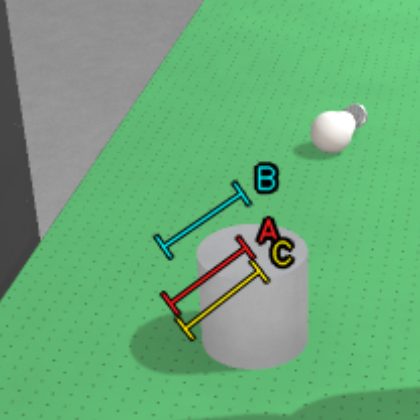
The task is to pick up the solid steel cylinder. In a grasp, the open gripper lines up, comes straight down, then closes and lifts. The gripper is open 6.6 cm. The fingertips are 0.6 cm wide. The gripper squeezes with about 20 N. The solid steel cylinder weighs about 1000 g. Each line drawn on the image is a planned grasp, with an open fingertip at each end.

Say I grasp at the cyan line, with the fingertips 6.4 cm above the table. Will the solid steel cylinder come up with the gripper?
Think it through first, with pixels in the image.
Open fingertips: (163, 246) and (241, 193)
Way in: clear.
Between the pads: nothing. They close 1.1 cm short of it.
Answer: No
